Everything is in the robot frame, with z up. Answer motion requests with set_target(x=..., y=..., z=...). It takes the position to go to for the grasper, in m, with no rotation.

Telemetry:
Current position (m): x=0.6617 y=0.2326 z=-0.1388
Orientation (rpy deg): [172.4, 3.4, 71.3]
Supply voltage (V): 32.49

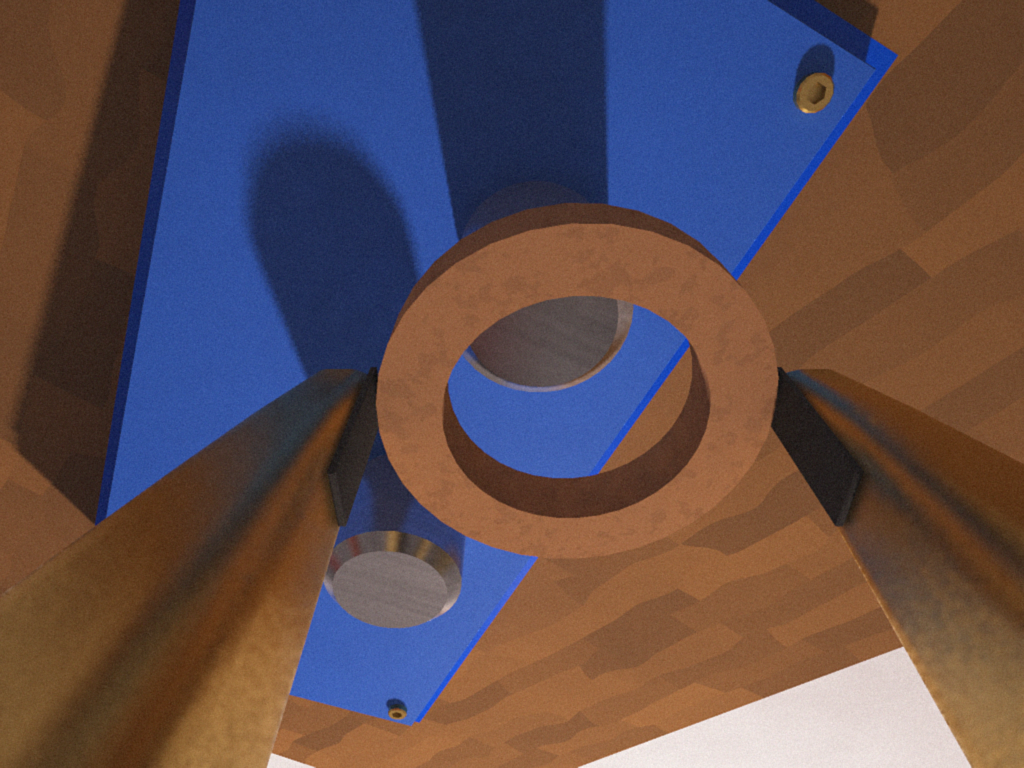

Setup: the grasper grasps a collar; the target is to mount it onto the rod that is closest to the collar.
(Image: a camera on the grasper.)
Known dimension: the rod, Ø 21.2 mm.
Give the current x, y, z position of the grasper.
x=0.6617 y=0.2326 z=-0.1388
